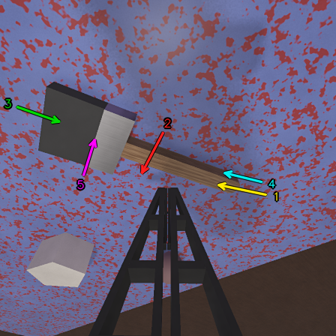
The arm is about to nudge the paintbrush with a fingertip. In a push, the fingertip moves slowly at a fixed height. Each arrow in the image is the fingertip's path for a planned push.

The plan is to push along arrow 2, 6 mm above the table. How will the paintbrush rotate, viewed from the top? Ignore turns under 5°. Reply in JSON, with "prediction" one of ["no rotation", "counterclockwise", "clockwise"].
{"prediction": "clockwise"}

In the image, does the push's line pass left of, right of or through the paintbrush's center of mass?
Right of it

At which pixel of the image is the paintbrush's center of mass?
[123, 145]

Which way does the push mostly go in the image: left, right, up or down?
down

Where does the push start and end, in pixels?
From [163, 132] to [142, 172]
